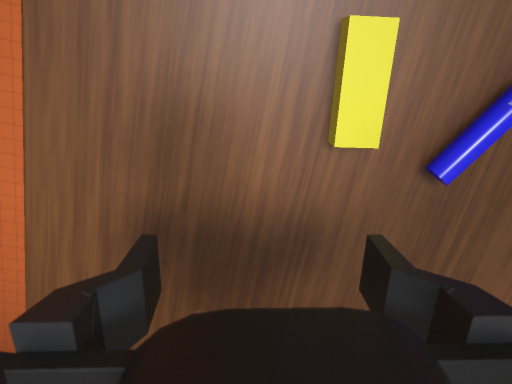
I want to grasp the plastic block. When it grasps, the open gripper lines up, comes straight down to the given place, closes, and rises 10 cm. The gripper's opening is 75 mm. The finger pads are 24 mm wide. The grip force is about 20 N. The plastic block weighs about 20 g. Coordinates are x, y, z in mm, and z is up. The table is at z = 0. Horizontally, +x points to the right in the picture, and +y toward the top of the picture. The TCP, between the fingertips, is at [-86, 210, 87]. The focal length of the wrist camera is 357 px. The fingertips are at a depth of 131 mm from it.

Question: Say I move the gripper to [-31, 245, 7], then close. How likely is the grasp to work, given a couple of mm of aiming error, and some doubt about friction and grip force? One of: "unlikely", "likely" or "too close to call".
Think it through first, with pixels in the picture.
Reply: Open fingertips: [284, 126] and [418, 129]
Their height above the table: 7 mm
Way in: clear.
The fingers overlap it by 7 mm from their tips.
Width at the pads: 24 mm
Once gripped, the pads press on it head-on.
Weight: about 20 g
Center of mass: [360, 85], 23 mm horizontally from the middle of where it's gripped
The pads can hold that.
Answer: likely

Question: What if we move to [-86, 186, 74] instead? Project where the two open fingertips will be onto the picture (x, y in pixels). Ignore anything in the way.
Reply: [171, 295] and [346, 294]

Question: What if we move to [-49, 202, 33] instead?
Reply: [256, 219] and [397, 219]
